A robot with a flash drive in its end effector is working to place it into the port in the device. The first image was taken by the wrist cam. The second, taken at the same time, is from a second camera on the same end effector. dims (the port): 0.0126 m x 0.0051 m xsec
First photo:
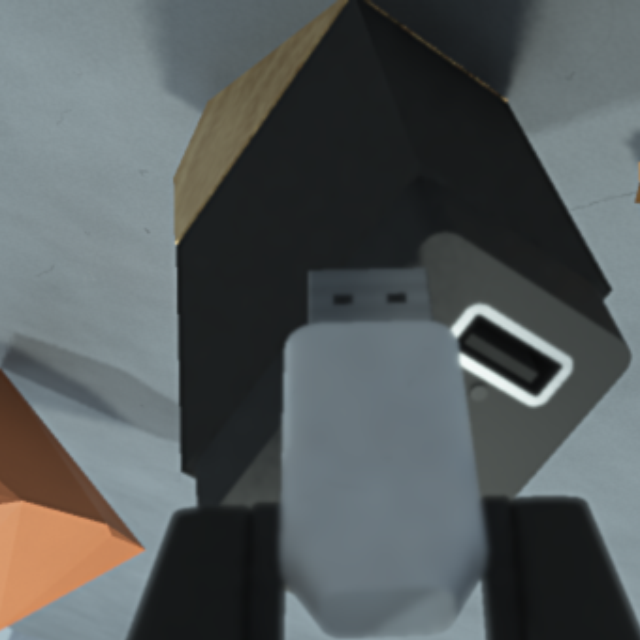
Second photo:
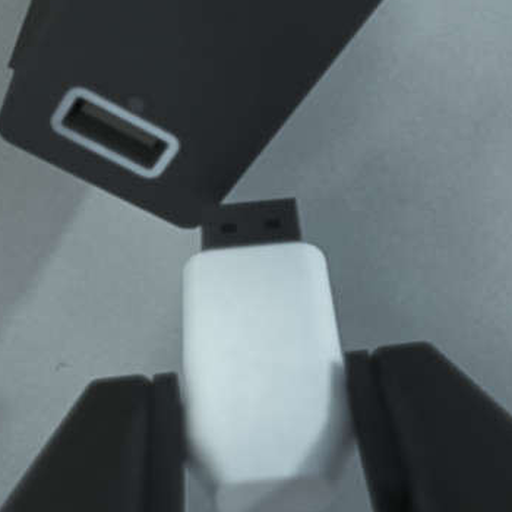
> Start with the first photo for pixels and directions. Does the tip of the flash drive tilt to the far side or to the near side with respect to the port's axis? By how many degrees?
Near side, 3°
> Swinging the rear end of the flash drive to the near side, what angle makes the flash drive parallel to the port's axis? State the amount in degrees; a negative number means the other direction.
3
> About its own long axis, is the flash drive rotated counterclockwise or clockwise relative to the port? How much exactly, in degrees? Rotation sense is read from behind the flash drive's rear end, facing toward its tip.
Counterclockwise, 37°
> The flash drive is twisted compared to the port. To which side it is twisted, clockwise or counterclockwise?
Counterclockwise
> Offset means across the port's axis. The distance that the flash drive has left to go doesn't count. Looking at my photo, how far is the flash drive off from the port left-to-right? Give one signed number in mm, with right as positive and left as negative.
-11.7 mm
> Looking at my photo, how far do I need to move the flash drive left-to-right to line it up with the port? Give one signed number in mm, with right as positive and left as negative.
+11.7 mm
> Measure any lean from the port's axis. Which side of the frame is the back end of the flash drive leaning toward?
Left
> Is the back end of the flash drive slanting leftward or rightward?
It slants leftward.
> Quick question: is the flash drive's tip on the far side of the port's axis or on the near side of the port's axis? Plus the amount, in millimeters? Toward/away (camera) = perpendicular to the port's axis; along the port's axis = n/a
Near side, 15.1 mm
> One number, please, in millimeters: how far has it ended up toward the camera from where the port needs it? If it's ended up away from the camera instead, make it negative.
+15.1 mm
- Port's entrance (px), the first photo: (507, 356)
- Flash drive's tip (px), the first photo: (368, 287)
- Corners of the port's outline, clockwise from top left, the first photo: (477, 311), (564, 365), (536, 398), (449, 346)
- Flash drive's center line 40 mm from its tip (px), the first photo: (383, 553)
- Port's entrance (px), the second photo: (115, 134)
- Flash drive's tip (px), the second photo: (249, 215)
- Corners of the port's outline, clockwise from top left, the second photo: (77, 94), (171, 143), (150, 171), (59, 124)
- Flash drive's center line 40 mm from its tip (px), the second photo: (269, 444)
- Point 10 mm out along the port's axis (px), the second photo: (104, 184)
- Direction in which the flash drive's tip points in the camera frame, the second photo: [-0.07, -0.61, 0.79]
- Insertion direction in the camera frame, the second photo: [0.01, -0.68, 0.73]
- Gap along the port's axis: 2.9 mm
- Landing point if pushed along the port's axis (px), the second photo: (250, 201)
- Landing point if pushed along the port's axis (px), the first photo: (365, 274)
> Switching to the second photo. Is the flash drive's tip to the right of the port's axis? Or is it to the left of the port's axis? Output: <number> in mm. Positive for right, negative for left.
17.6
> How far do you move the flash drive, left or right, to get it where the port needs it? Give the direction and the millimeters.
17.6 mm left
